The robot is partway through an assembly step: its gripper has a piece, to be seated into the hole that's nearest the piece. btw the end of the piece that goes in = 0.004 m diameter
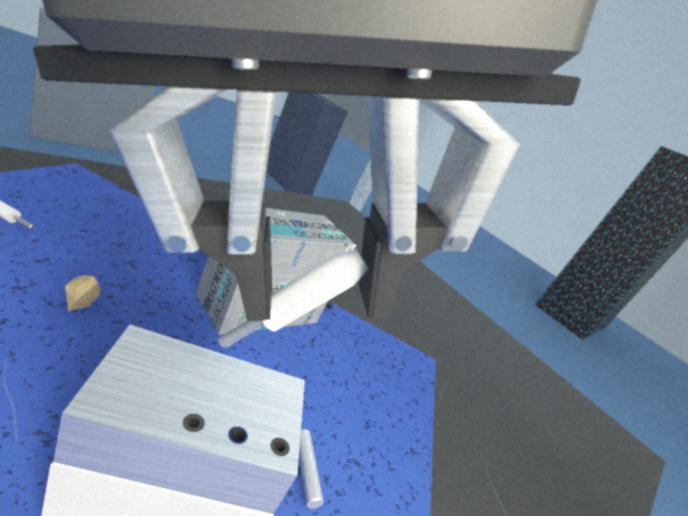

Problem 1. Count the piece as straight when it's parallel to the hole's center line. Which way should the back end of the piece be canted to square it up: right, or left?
It should be canted left.
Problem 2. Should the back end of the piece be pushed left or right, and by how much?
Left, 34°
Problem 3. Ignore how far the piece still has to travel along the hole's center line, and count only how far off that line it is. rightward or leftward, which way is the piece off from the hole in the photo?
leftward
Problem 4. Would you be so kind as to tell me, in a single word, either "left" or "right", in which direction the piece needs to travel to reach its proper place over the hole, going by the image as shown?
right
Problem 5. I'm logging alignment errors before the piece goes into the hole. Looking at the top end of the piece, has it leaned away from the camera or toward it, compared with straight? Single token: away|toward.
away
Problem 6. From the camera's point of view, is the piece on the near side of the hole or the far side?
The near side.
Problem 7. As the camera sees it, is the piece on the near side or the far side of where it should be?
the near side
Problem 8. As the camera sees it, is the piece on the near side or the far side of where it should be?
the near side
